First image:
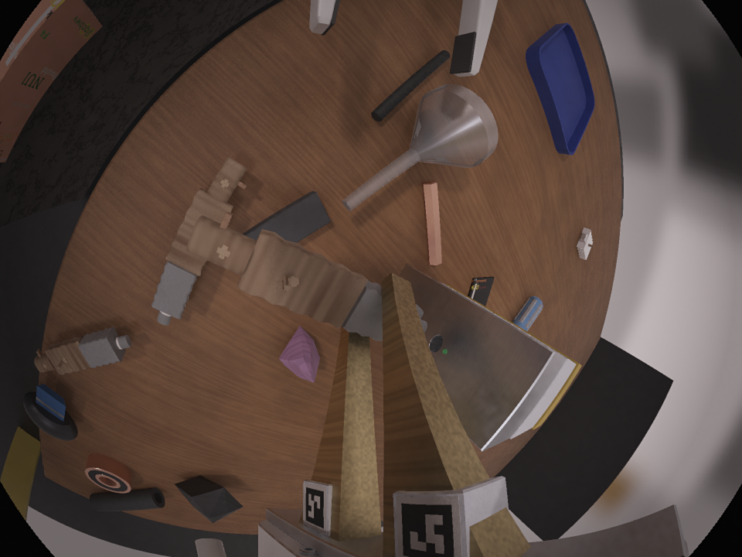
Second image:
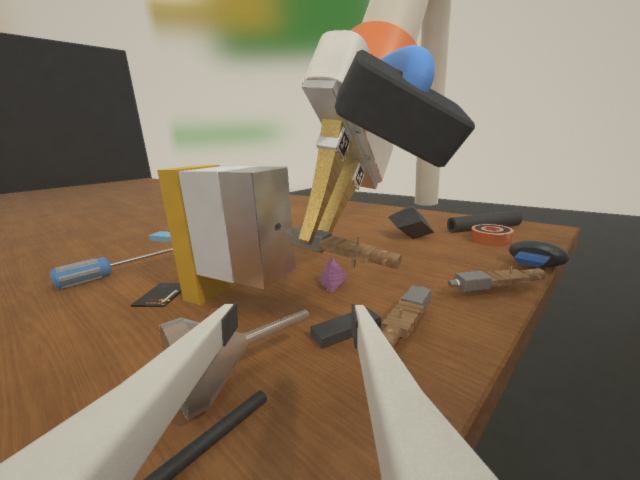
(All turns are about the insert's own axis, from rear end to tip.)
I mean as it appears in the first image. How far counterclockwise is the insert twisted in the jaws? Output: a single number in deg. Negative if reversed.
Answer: 31
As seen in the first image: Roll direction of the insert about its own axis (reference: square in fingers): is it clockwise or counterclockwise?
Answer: Counterclockwise
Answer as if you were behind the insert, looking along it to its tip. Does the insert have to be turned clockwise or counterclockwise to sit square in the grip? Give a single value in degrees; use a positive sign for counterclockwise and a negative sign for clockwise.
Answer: -31
